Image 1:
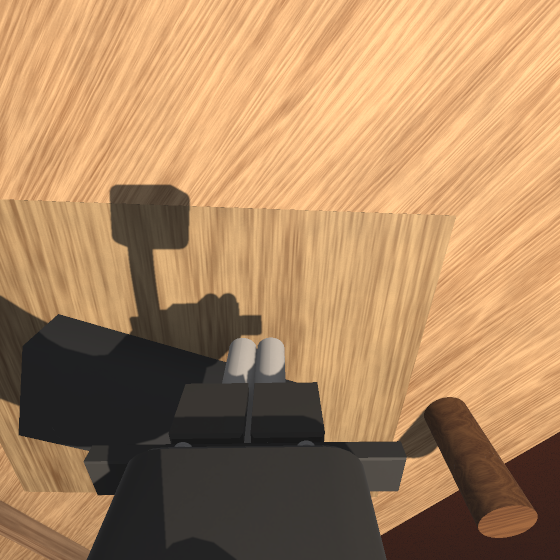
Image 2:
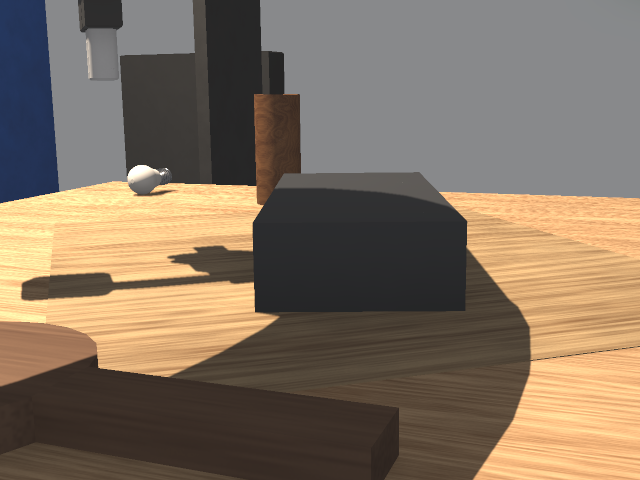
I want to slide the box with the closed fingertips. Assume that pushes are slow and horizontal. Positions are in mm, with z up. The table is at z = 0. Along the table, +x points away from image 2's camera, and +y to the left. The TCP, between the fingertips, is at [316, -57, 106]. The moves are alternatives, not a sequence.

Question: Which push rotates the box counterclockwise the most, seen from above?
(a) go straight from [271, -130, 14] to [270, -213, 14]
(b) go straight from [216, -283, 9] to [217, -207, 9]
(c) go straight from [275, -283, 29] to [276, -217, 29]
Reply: (a)

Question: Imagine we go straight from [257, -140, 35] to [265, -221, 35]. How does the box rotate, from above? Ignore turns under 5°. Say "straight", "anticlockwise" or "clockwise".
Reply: anticlockwise

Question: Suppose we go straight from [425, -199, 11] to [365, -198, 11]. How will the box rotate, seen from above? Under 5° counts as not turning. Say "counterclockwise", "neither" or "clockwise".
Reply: neither
